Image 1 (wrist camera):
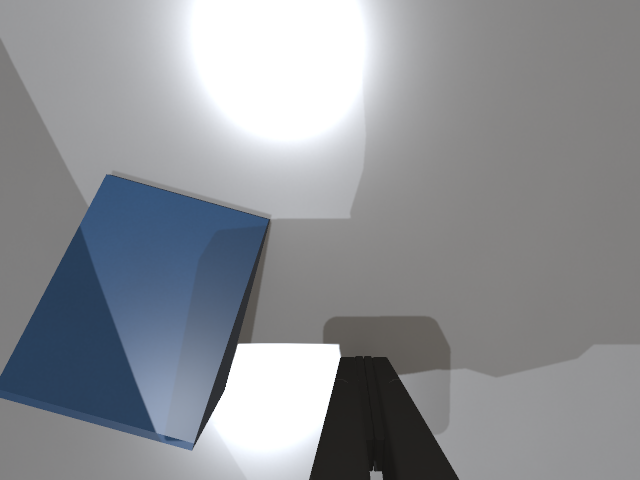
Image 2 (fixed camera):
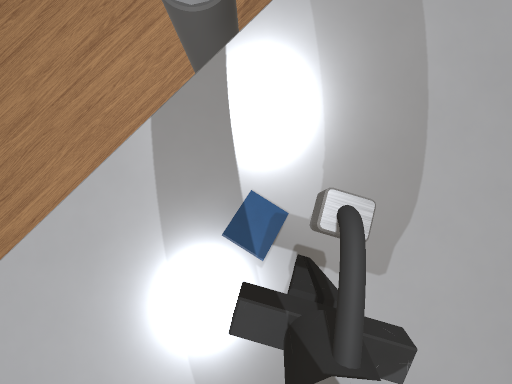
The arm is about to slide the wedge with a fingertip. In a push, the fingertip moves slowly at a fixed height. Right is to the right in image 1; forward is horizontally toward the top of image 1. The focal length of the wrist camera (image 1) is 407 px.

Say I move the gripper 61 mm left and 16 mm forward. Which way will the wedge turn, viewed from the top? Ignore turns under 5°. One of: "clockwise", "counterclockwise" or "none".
none

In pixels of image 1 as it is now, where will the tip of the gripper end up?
(161, 316)

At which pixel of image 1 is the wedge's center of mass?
(148, 319)

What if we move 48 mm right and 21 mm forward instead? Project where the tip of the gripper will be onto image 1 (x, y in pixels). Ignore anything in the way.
(527, 301)

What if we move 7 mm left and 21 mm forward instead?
(340, 300)
